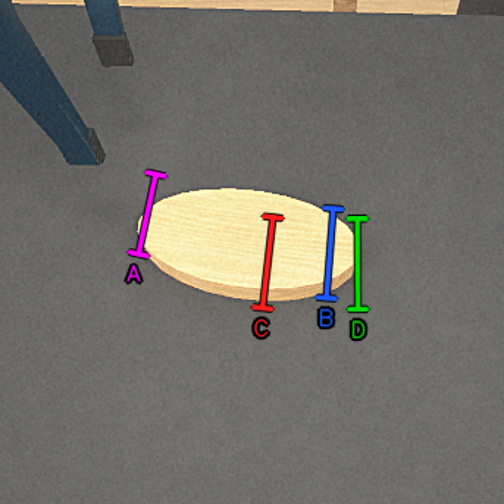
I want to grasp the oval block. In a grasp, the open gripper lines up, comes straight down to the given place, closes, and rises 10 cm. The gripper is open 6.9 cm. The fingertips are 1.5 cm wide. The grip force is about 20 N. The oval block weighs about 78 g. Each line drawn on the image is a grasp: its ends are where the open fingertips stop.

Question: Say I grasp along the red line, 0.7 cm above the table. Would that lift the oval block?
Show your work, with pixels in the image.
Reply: Open fingertips: (262, 308) and (273, 217)
Way in: a finger hits the oval block at (285, 202).
Answer: No.
